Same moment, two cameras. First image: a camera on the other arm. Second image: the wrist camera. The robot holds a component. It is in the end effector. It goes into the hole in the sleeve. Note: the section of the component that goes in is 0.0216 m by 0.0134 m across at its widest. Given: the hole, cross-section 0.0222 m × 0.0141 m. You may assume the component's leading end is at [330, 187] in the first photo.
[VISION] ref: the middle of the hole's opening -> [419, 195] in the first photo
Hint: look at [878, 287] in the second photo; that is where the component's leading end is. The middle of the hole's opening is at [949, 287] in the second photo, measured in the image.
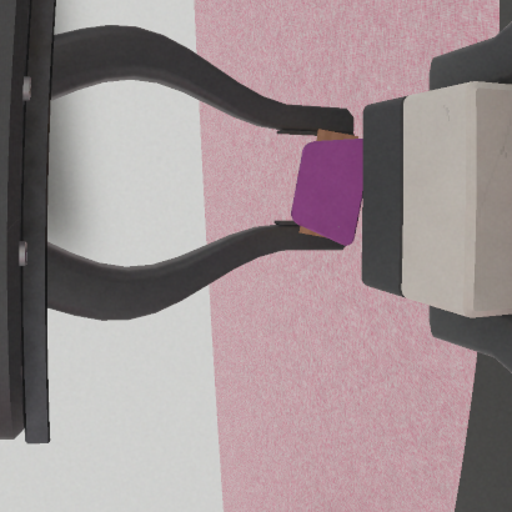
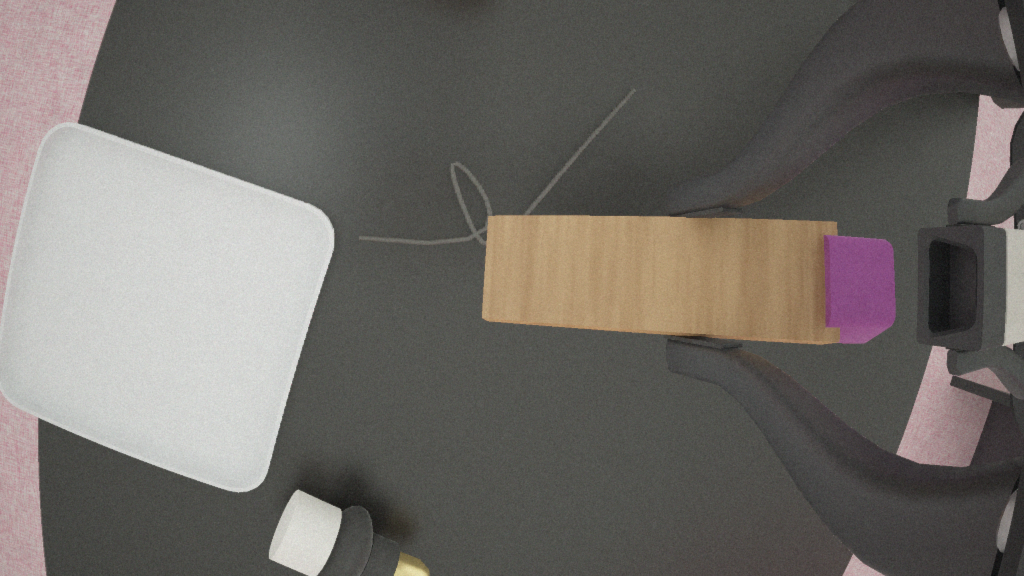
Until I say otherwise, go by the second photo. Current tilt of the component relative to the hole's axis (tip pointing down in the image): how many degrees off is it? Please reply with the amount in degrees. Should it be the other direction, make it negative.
4
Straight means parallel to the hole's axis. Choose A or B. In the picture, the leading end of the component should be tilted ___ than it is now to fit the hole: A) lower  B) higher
B
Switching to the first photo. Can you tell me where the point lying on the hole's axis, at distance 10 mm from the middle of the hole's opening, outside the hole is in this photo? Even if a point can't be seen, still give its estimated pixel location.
[390, 194]
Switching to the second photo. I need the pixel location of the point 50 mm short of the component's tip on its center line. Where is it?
[633, 275]
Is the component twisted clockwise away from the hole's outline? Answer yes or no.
No
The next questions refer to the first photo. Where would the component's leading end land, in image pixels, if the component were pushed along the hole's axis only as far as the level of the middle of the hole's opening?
[406, 189]
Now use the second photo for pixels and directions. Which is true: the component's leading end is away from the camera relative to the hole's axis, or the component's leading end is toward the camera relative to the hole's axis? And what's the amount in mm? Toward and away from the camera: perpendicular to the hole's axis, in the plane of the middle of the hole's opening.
Toward, 2.4 mm
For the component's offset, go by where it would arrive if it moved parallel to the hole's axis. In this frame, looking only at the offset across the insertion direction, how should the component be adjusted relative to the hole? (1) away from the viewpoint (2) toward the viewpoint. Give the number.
1
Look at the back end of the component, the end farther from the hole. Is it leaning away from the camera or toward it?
Away
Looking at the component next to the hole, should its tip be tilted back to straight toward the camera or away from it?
Its tip should be tilted back away from the camera.
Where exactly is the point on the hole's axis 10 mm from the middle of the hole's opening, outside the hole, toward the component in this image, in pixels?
[927, 288]
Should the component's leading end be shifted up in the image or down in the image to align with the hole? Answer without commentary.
Down
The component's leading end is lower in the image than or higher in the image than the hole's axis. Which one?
Higher
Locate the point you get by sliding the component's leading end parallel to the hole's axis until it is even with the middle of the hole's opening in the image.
[957, 283]
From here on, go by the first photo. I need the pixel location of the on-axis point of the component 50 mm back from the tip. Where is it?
[325, 176]
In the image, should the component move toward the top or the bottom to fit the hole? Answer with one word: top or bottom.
bottom
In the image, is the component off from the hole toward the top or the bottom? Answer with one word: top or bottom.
top
